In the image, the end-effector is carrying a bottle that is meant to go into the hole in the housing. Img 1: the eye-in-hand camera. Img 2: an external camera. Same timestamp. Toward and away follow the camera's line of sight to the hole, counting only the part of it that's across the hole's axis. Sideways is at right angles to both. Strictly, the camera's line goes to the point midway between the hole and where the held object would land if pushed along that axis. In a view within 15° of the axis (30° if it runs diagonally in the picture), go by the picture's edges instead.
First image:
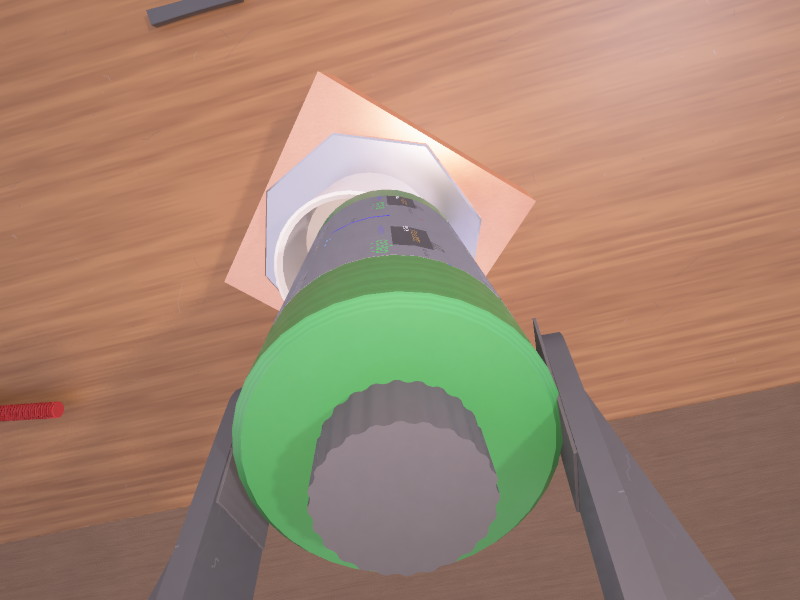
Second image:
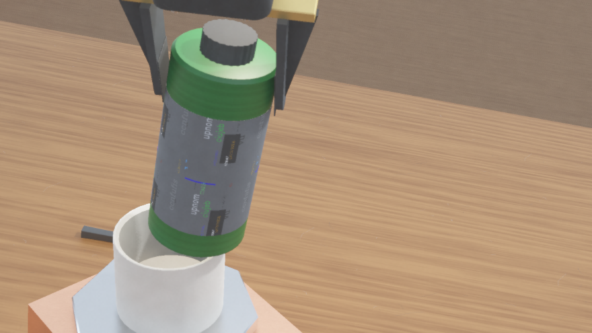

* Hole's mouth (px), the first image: [353, 272]
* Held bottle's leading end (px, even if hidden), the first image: [386, 262]
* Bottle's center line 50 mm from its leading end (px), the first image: [389, 306]
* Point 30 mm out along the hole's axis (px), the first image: [339, 298]
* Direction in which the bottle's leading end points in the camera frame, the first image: [-0.04, -0.34, 0.94]
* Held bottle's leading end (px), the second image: [196, 227]
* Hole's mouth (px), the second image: [169, 233]
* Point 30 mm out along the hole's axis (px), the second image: [169, 194]
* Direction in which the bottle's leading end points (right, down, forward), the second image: [-0.20, 0.80, 0.56]
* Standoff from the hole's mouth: 5.5 mm
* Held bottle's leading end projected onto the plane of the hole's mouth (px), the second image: [196, 234]
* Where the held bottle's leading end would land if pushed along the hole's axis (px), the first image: [388, 259]
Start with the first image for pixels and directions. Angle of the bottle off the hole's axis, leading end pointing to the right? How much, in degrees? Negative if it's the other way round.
-6
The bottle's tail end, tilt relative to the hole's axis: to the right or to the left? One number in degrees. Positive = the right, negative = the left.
6
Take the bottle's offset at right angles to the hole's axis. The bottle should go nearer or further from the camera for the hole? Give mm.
Further, 11.9 mm.
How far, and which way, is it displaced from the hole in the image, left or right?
11.0 mm right
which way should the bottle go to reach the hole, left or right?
left
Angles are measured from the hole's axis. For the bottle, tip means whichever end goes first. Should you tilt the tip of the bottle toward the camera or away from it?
toward
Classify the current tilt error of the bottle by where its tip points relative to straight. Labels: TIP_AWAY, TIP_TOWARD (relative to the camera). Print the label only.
TIP_AWAY
